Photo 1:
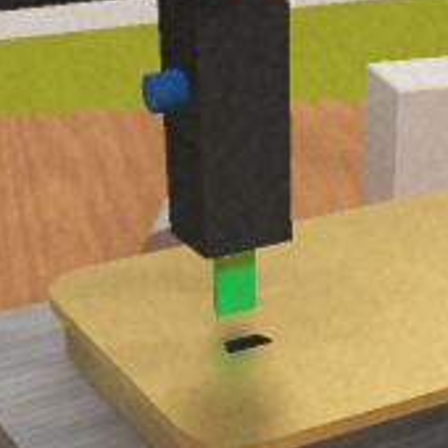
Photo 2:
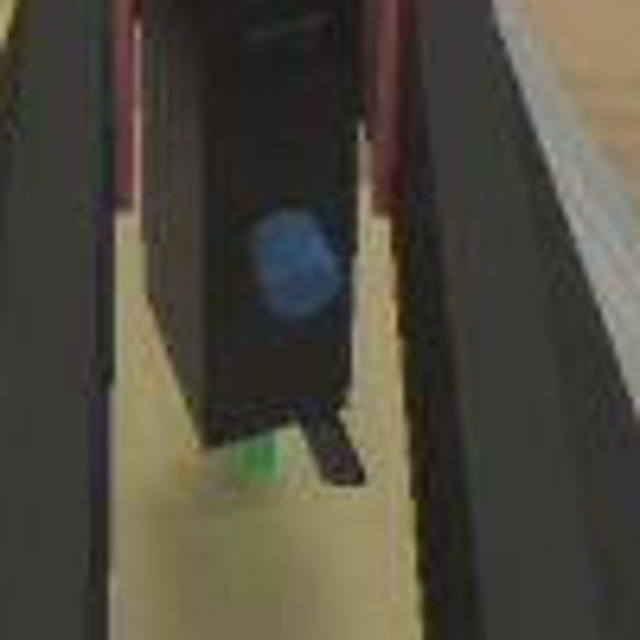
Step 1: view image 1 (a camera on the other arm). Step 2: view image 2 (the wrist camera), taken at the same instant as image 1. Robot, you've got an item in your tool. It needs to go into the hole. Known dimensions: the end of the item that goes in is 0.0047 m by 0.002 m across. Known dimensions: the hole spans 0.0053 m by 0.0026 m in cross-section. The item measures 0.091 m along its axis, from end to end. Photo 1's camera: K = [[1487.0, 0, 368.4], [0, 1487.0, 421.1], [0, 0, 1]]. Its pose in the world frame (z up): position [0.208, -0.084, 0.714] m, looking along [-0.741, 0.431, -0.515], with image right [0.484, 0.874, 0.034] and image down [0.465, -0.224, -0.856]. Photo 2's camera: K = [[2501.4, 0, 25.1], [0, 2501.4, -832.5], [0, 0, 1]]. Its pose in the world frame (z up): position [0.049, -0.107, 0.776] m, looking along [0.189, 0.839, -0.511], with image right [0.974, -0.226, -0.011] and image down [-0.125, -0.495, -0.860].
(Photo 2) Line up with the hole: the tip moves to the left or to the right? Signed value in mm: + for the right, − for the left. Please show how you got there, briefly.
Tip at [243, 438], hole at [330, 446]
Gap along the axis ≈ 1.4 mm
Pushed straight in, it lands at [242, 452]
Its miss has a component of 87.9 px to the left
Scale that way ≈ 17.88 px/mm
Offset = 87.9 / 17.88 = 4.9 mm
=> 4.9

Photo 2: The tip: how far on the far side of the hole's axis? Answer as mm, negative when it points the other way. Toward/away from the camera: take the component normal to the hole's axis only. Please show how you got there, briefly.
Photo 2: tip at [243, 438], hole at [330, 446]
Photo 1: tip at [233, 309], hole at [246, 342]
Let g be the gap along the axis, d the offset away from photo 2's camera, and s the offset to the right in photo 2
s ≈ -4.9 mm
In photo 2 it looks -0.3 mm out along the axis: 0.54 g + 0.84 d + 0.02 s = -0.3
In photo 1 it looks 3.5 mm out along the axis: 0.88 g + 0.02 d - 0.47 s = 3.5
Solving: g = 1.4 mm, d = -1.1 mm
=> -1.1
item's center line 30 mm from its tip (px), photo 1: [223, 26]
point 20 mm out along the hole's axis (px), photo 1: [244, 159]
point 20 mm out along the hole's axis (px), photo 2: [350, 218]
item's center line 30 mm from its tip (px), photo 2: [246, 85]
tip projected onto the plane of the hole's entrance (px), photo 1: [233, 321]

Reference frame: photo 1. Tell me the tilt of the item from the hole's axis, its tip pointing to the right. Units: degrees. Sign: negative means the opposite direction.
1
